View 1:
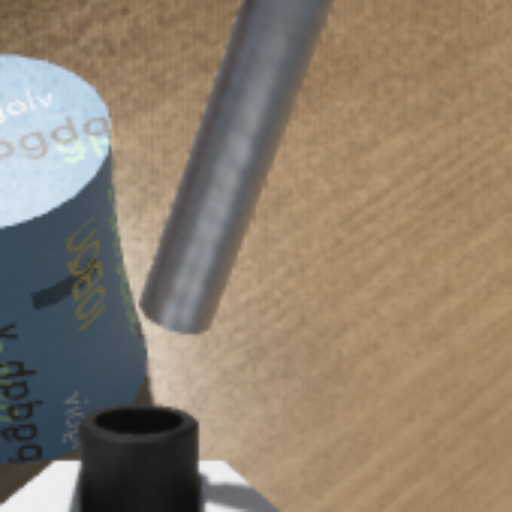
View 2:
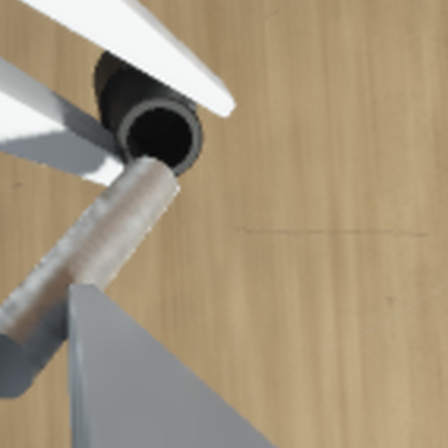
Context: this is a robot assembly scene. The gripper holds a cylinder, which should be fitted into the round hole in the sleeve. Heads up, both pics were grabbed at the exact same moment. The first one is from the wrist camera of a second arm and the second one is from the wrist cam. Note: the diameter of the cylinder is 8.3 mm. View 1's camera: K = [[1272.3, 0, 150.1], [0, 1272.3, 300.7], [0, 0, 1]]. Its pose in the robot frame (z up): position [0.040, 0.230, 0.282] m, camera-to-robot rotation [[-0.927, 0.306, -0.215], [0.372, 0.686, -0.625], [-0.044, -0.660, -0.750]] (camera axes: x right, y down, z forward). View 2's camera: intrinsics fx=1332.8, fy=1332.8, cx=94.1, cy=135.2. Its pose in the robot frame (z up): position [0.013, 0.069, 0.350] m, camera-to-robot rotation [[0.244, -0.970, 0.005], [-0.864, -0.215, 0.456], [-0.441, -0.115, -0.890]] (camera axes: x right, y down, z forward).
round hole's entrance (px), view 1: [138, 420]
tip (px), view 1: [175, 312]
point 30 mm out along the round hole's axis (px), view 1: [138, 148]
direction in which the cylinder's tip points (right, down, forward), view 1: [-0.29, 0.83, 0.47]
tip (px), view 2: [148, 184]
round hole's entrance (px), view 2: [159, 139]
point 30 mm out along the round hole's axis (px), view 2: [181, 203]
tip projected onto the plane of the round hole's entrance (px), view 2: [141, 158]
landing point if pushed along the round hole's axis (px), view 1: [174, 422]
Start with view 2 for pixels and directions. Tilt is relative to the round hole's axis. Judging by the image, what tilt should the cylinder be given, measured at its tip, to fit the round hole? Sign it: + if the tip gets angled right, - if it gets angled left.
-23.8°
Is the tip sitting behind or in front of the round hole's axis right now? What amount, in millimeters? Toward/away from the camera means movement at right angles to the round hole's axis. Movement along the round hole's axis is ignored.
behind, 2.0 mm
